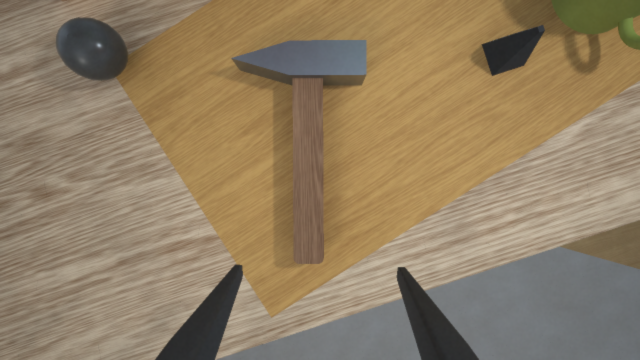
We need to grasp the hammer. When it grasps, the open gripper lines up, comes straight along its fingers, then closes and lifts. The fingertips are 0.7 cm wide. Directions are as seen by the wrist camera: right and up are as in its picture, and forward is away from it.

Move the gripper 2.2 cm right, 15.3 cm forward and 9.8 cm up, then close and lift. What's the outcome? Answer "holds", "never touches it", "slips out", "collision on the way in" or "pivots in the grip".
collision on the way in
